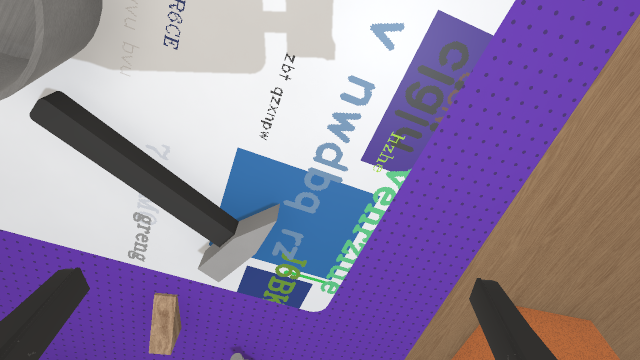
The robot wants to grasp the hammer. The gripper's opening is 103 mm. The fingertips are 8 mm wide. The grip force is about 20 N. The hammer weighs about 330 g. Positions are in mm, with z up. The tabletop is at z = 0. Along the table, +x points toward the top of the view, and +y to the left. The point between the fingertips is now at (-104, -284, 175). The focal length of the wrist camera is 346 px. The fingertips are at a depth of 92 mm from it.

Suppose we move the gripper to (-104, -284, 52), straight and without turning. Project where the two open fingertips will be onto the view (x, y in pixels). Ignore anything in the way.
(212, 112) and (394, 117)

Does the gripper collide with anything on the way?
No.
